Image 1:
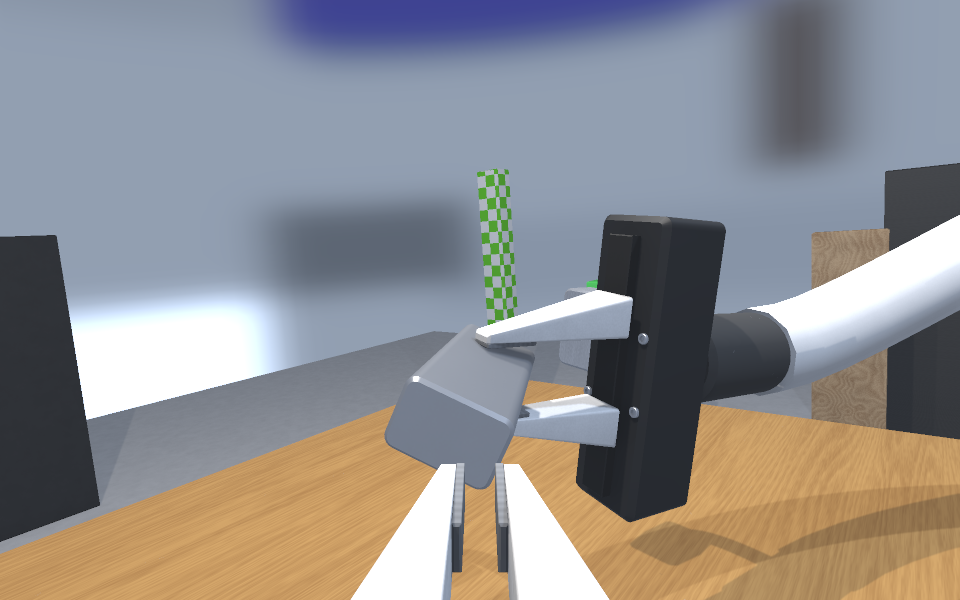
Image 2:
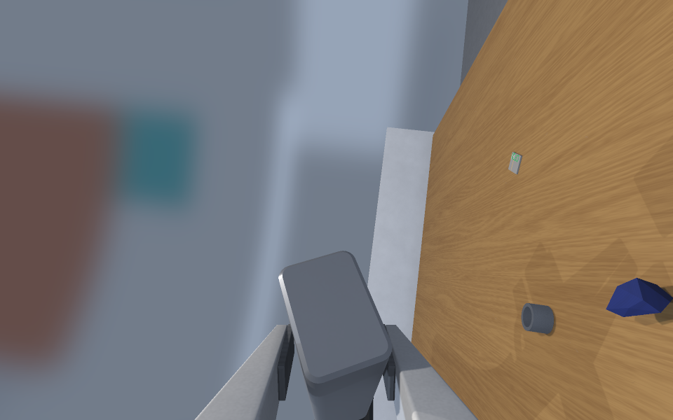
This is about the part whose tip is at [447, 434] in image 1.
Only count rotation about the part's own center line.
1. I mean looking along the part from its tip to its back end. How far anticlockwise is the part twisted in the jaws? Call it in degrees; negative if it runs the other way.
-19

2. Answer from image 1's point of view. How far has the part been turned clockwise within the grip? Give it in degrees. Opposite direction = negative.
+19
